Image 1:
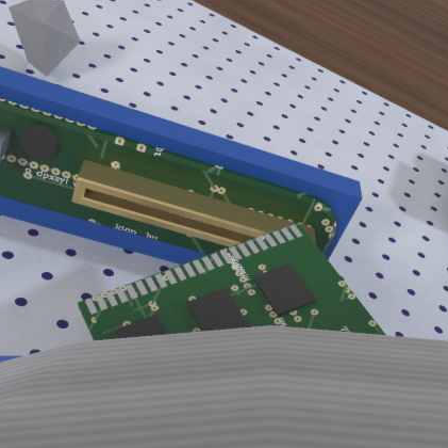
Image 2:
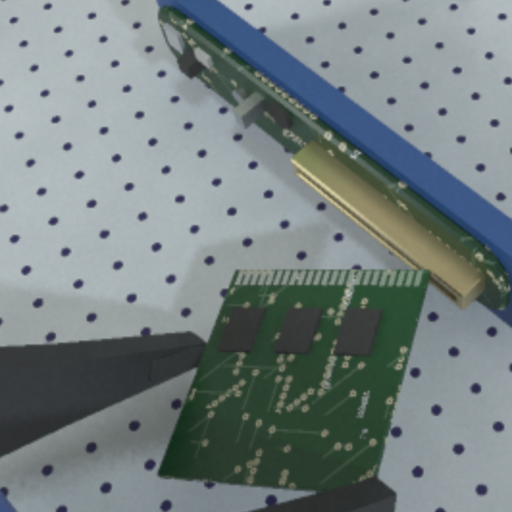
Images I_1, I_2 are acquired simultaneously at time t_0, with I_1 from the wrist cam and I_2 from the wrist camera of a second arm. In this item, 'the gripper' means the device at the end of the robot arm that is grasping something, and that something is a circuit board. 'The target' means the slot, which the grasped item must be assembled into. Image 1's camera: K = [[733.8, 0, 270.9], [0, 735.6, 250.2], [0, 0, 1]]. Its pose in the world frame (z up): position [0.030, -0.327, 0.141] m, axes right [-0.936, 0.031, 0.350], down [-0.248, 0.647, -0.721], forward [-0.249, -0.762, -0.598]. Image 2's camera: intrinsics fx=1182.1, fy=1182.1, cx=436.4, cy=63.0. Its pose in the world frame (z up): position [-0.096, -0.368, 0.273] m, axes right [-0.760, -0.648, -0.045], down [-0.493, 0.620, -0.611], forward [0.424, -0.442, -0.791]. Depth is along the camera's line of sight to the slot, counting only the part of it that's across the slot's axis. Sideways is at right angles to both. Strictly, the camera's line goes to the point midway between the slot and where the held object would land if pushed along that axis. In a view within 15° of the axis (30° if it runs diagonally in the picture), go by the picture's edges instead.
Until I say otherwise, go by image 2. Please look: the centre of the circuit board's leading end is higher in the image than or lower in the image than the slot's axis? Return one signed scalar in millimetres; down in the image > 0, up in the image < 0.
-0.5
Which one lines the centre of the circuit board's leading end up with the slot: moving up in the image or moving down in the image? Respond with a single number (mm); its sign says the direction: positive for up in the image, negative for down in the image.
-0.5
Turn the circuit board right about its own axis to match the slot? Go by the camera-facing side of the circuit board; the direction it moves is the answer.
yes
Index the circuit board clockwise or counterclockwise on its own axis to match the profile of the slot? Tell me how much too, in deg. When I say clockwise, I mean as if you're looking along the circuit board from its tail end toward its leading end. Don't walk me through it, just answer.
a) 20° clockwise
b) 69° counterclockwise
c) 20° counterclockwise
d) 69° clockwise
a
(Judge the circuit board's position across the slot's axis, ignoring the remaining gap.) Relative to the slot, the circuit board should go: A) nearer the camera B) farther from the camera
B
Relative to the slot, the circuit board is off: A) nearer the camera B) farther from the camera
A
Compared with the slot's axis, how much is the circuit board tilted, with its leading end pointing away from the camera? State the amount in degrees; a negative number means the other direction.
16
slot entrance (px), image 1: (196, 226)
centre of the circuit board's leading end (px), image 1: (193, 262)
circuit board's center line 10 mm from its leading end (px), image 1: (215, 297)
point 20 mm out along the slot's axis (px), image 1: (188, 289)
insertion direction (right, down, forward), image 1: [0.00, -0.64, 0.77]
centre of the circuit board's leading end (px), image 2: (329, 271)
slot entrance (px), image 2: (373, 232)
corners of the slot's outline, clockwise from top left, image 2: (297, 168), (455, 296), (455, 301), (298, 174)
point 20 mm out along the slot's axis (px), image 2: (308, 295)
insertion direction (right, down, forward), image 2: [0.67, -0.60, 0.43]
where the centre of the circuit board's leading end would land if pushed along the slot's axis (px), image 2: (373, 229)
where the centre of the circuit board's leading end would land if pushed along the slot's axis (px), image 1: (199, 221)
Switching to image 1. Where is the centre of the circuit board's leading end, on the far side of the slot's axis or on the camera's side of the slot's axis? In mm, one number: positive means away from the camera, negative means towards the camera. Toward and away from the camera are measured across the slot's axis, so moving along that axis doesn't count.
-1.4
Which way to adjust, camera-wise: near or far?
Far.
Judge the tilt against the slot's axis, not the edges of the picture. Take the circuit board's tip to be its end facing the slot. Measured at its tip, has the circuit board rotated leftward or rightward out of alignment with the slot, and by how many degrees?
Leftward, 29°
